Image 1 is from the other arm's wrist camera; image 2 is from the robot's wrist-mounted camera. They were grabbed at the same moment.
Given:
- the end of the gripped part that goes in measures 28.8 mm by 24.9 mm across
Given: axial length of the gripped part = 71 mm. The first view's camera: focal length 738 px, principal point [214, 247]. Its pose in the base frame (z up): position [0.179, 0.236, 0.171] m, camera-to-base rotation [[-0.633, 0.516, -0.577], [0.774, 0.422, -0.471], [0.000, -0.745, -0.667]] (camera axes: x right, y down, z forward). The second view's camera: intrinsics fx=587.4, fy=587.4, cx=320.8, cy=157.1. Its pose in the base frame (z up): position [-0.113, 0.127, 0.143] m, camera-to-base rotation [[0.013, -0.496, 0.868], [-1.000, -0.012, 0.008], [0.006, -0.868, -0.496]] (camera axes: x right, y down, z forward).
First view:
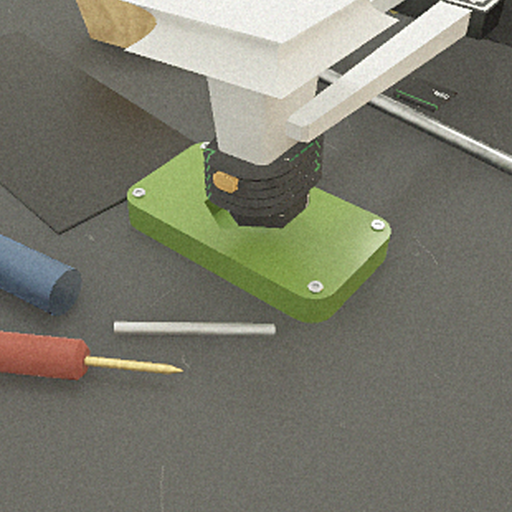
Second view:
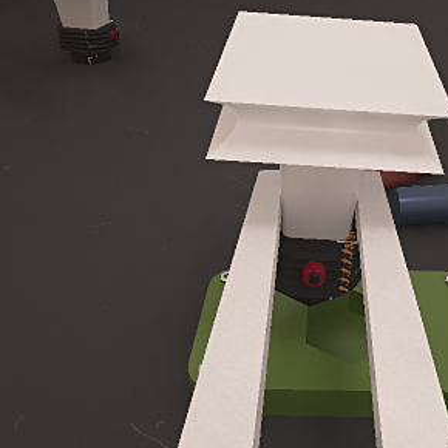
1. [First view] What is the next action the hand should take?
Tilt the gripped part's tail end 2° to the right and 3° toward the viewer, pivoting on its lower end. Move the gripped part 0.53 cm to the left and 1.42 cm away from the viewer. Then push it straight in.

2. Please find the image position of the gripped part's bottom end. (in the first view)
[264, 205]

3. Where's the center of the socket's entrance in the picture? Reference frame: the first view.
[248, 206]

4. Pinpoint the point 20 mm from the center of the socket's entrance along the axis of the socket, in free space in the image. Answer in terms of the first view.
[250, 158]

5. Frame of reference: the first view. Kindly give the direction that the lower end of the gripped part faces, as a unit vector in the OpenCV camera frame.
[0.04, 0.78, 0.62]

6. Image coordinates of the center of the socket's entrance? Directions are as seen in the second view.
[351, 324]

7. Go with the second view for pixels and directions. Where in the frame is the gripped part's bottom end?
[310, 274]

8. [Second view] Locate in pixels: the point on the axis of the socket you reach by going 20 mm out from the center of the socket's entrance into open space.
[353, 273]

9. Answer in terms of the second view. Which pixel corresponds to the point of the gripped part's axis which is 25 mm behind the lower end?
[316, 207]

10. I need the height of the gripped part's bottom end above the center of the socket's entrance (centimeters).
1.20

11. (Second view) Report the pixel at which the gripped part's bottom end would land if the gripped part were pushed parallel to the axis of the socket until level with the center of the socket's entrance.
[310, 303]

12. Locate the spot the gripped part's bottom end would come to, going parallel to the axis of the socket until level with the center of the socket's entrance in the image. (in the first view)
[262, 233]

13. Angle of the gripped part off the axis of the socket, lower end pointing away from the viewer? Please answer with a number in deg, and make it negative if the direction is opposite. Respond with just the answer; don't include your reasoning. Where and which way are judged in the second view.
1

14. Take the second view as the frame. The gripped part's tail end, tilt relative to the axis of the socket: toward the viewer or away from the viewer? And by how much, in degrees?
1° toward
